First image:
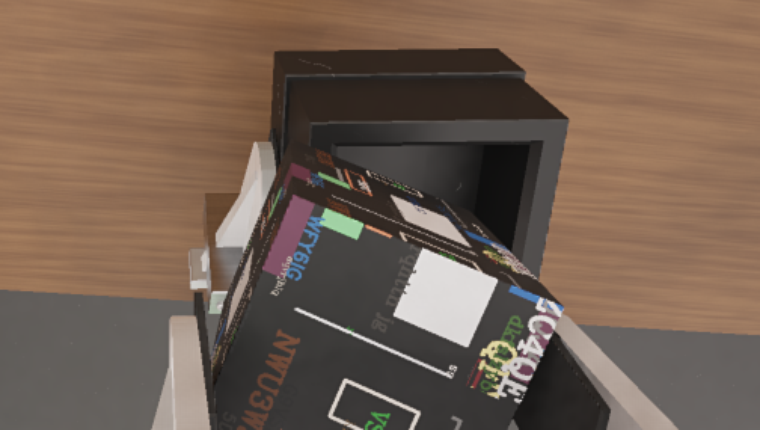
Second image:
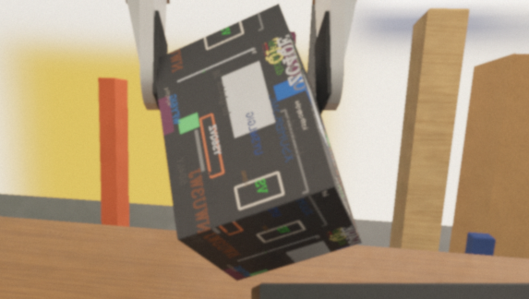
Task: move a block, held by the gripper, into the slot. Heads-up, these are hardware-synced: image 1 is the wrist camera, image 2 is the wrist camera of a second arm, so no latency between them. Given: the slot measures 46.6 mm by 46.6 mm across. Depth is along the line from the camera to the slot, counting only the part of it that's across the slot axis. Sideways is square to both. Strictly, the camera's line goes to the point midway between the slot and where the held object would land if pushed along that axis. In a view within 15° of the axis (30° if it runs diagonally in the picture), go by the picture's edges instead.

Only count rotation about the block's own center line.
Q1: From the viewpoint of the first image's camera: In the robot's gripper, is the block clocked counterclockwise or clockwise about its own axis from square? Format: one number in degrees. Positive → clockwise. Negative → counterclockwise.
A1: +22
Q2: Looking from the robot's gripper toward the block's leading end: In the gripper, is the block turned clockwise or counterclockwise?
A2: clockwise
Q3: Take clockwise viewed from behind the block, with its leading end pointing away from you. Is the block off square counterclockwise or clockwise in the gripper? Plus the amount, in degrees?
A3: clockwise, 22°
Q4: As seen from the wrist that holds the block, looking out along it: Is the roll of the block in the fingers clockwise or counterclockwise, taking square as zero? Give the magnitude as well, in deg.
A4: clockwise, 22°
